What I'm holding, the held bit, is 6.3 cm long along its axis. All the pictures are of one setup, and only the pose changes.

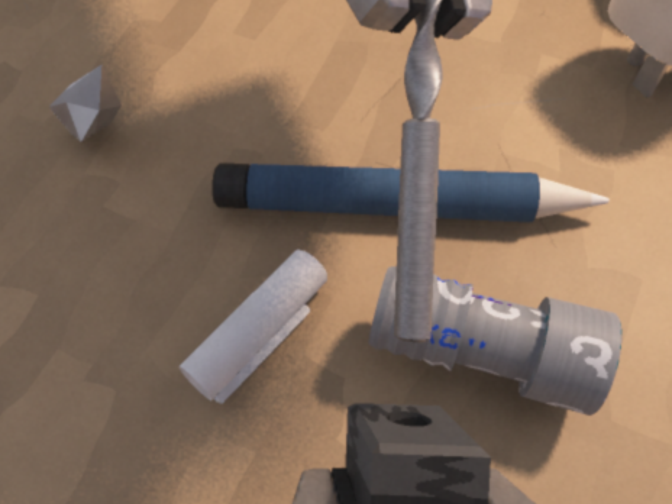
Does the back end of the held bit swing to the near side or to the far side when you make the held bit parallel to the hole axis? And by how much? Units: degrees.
0 degrees
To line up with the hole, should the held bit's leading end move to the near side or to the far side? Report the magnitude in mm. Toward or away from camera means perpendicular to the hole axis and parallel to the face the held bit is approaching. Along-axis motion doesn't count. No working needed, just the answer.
0 mm
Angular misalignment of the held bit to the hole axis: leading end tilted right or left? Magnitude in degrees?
0 degrees
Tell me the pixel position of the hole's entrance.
(408, 418)
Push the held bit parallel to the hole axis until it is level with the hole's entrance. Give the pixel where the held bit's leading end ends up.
(408, 418)

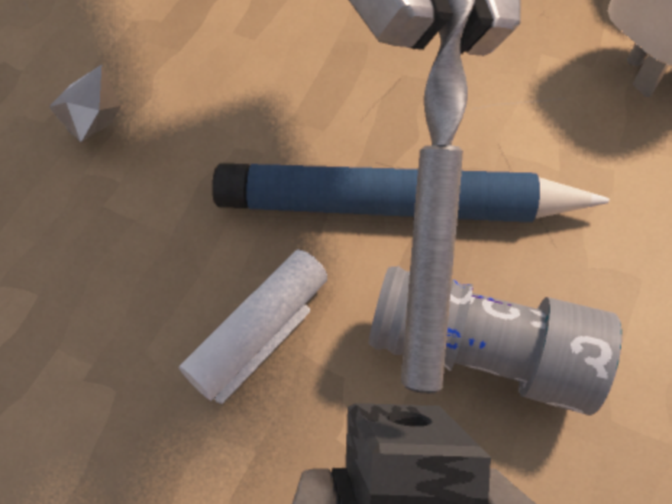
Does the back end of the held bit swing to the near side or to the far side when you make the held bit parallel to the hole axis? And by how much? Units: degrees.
far side, 2 degrees
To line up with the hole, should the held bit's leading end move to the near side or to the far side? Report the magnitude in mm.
far side, 8 mm
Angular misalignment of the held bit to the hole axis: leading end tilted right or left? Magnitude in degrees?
left, 2 degrees
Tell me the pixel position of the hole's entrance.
(408, 418)
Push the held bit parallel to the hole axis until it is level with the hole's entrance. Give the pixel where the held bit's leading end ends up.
(418, 441)

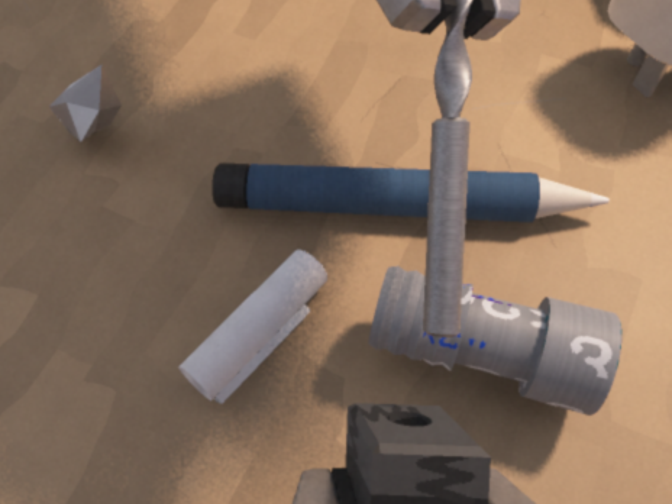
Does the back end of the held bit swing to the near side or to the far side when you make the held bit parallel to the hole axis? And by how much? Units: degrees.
0 degrees
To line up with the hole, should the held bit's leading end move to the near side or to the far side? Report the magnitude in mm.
near side, 3 mm
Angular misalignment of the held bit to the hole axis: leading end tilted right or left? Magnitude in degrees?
0 degrees
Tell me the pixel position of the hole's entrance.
(408, 418)
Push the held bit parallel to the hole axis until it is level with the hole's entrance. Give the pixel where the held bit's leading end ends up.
(437, 415)

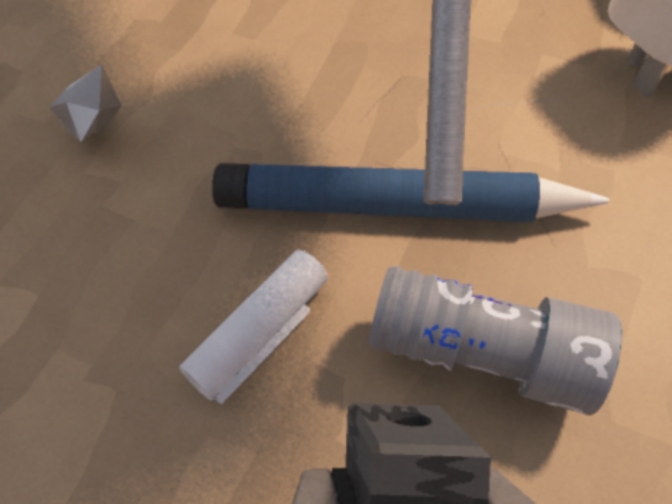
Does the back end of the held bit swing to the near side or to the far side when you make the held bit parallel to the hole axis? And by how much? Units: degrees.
0 degrees
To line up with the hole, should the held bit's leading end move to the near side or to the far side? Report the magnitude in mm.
near side, 2 mm
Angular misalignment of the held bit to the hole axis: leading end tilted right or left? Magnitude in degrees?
0 degrees
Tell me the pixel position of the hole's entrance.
(408, 418)
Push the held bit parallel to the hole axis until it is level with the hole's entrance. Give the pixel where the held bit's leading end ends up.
(432, 417)

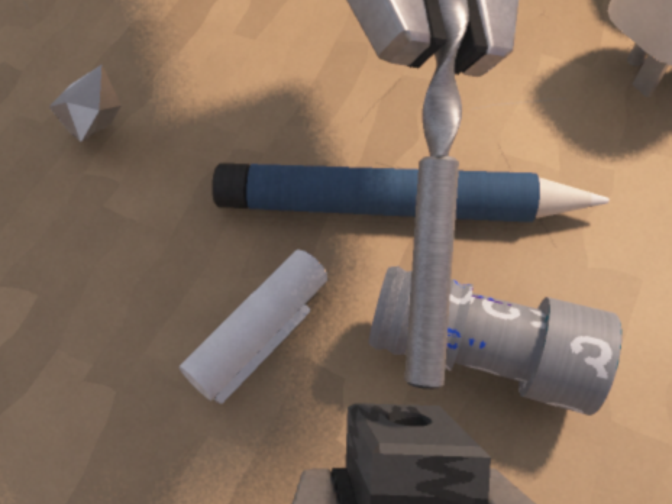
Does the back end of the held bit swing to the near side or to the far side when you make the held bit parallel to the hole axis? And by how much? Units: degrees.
near side, 3 degrees
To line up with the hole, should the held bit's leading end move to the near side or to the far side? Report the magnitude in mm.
far side, 4 mm
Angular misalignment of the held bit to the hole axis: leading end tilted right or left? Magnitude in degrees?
left, 1 degree
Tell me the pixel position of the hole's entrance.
(408, 418)
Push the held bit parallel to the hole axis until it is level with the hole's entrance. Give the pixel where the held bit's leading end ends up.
(421, 430)

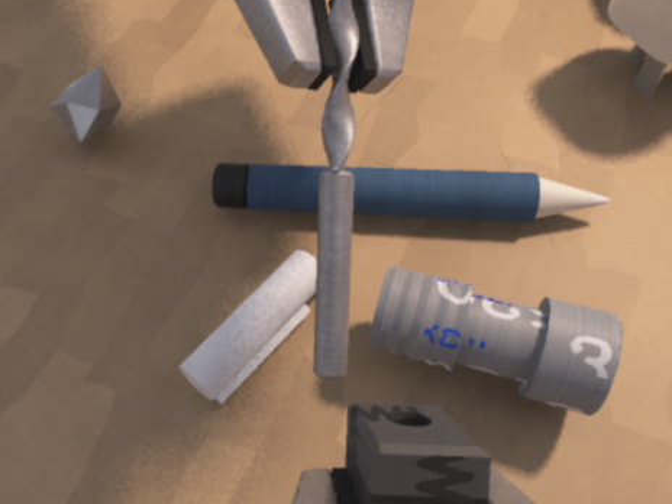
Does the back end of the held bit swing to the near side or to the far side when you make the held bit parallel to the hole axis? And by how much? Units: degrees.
far side, 1 degree
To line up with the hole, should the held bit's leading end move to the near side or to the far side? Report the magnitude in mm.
near side, 3 mm
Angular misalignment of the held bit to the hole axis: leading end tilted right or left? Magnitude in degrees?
0 degrees
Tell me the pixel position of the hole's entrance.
(408, 418)
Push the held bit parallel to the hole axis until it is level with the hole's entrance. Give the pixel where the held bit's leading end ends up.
(328, 404)

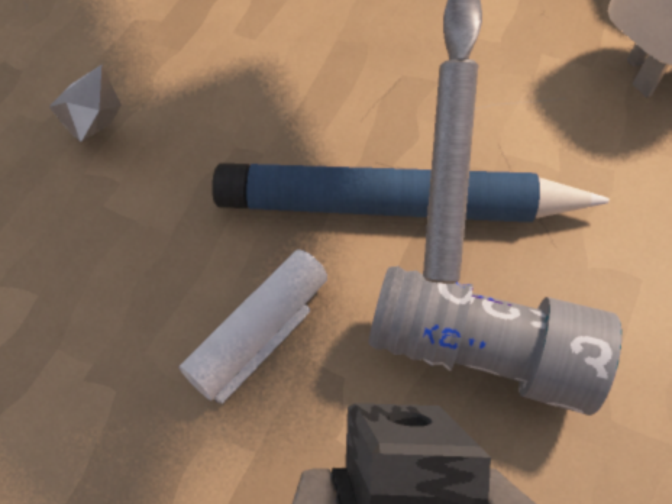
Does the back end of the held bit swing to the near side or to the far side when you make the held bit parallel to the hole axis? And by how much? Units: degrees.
far side, 2 degrees
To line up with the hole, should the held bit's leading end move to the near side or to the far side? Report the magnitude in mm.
near side, 3 mm
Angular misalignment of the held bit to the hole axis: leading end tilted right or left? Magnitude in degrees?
left, 2 degrees
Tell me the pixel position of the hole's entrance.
(408, 418)
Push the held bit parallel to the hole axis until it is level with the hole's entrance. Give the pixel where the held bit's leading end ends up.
(434, 415)

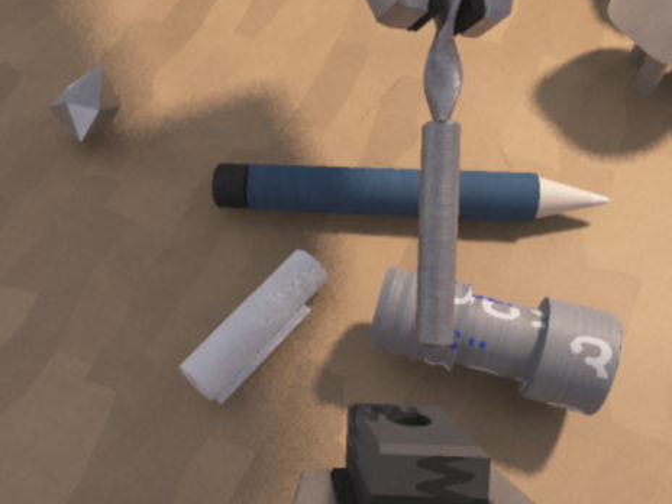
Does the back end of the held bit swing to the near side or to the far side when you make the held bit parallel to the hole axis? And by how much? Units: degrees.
far side, 1 degree
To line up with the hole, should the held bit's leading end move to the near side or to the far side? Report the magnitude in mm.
0 mm
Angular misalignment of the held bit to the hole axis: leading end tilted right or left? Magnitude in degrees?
right, 1 degree
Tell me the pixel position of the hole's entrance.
(408, 418)
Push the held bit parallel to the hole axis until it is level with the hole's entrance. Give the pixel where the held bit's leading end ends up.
(430, 421)
